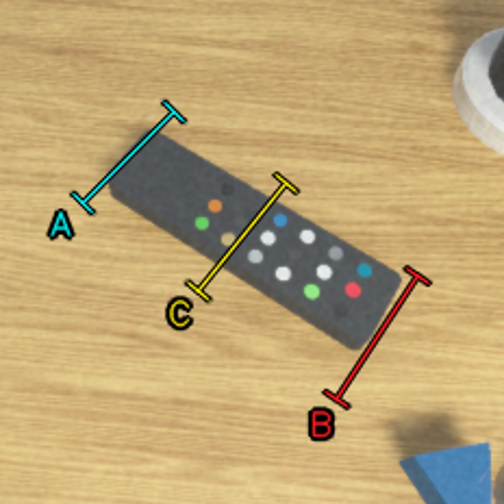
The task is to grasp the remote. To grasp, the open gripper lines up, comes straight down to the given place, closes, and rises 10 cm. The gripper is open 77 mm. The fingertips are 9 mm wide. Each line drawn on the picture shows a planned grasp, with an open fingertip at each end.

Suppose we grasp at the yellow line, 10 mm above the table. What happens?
It's held firmly, and lifts cleanly.
